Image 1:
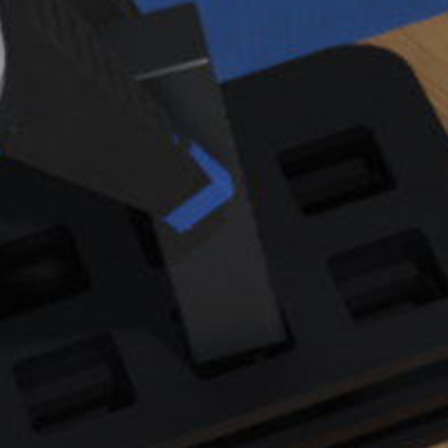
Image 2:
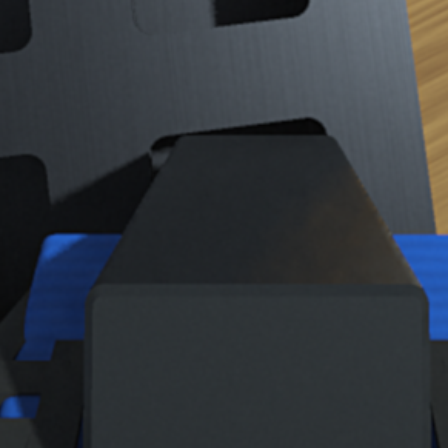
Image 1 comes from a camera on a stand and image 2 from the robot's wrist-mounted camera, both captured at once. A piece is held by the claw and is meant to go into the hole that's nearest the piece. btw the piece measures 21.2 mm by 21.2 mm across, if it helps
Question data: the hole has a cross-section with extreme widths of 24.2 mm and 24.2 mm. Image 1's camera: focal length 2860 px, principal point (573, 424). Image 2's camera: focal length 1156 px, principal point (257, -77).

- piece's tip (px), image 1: (233, 322)
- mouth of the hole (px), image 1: (233, 329)
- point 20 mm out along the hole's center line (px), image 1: (218, 269)
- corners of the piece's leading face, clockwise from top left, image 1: (183, 304), (269, 282), (284, 340), (197, 363)
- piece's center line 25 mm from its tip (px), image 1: (210, 241)
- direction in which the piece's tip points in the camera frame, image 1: [0.12, 0.68, 0.72]
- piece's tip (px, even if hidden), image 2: (257, 217)
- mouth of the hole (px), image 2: (247, 217)
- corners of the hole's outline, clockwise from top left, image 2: (146, 137), (325, 114), (347, 296), (167, 322)
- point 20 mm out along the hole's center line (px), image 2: (259, 244)
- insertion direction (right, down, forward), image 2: [-0.08, 0.09, 0.99]
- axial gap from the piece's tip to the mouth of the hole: 3.4 mm
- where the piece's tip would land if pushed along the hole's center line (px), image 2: (255, 213)
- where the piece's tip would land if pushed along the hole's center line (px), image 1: (236, 332)
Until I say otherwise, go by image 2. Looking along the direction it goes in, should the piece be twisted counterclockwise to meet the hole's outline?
Yes.
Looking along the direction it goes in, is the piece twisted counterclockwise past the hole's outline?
No.
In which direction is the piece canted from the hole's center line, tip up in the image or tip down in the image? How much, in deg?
1° up
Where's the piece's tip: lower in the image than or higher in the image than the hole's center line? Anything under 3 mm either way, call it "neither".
neither
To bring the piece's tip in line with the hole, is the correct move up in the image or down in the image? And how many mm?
0.5 mm down
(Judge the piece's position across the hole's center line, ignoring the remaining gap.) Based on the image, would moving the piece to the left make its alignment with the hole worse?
No
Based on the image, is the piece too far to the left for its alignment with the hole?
No
